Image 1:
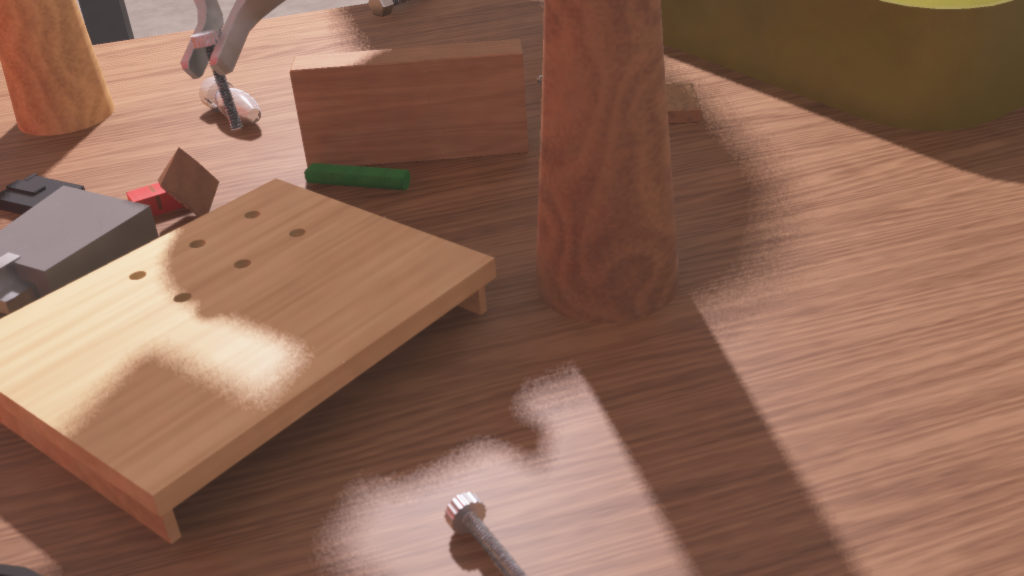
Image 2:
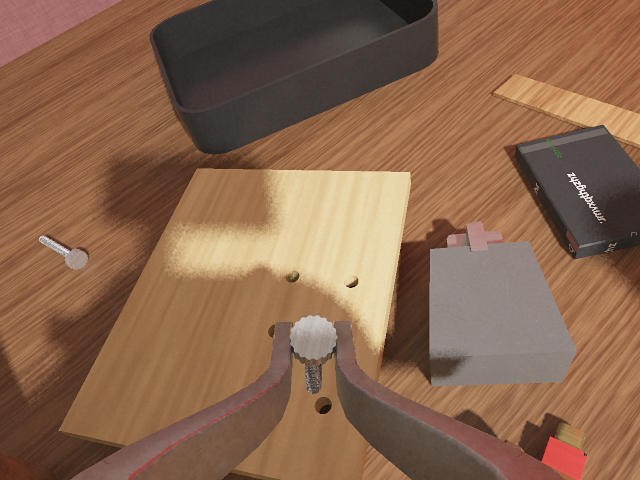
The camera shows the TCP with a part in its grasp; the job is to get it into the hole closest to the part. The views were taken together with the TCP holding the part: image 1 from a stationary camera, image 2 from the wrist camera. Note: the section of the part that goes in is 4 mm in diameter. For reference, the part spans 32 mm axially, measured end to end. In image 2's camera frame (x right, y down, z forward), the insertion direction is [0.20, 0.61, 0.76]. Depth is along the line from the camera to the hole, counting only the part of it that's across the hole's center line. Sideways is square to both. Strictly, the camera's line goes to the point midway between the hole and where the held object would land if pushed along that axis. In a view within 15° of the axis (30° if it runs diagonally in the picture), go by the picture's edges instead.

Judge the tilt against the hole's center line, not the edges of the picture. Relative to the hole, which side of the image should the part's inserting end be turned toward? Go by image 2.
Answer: Right
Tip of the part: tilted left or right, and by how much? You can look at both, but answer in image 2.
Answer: Left by 8°
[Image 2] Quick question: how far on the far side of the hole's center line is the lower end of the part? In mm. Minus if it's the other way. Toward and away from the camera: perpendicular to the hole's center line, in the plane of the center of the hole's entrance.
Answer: -6.5
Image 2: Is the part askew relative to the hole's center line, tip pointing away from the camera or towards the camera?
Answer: Away
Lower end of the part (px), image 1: [237, 128]
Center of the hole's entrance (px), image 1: [252, 214]
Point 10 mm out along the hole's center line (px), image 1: [246, 188]
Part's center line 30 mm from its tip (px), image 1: [207, 38]
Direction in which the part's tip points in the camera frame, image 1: [0.21, 0.89, 0.39]
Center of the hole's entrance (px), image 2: [323, 405]
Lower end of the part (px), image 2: [313, 386]
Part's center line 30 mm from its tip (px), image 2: [313, 340]
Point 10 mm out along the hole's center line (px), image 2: [316, 393]
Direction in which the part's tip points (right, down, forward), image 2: [-0.01, 0.56, 0.83]
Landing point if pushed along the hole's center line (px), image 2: [334, 423]
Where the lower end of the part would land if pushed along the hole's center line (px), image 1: [254, 205]
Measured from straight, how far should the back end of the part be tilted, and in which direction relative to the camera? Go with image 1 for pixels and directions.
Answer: 11°, toward the camera
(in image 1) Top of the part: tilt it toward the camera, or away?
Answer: Toward
